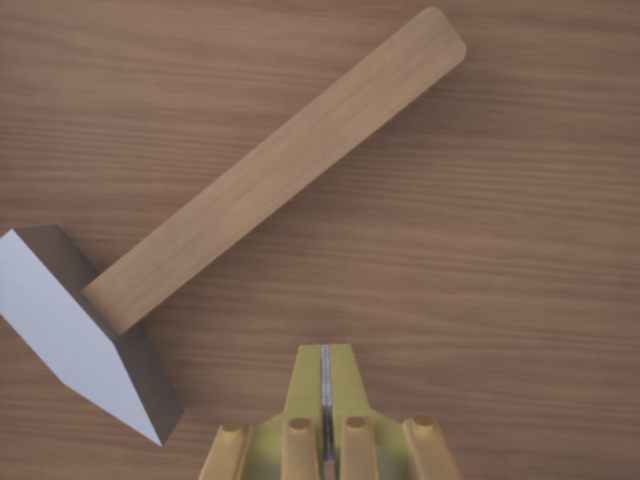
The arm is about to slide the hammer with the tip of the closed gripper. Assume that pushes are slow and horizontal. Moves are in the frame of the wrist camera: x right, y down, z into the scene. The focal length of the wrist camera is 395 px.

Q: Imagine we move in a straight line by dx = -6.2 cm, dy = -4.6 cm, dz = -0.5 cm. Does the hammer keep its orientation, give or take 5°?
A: No

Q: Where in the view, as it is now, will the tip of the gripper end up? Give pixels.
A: (146, 236)

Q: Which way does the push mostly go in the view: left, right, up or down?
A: left

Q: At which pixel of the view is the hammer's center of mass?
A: (99, 306)

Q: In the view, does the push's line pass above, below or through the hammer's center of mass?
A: Above it
